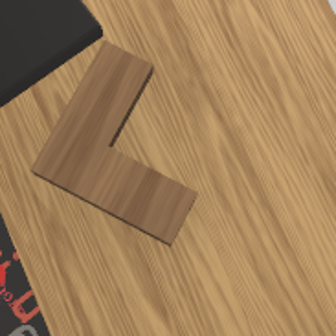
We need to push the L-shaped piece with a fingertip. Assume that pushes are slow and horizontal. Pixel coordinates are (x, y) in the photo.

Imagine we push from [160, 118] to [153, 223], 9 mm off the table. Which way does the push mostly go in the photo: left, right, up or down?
down

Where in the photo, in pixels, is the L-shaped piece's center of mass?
[111, 149]

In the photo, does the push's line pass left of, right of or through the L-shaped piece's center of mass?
Right of it

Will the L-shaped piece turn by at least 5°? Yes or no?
Yes
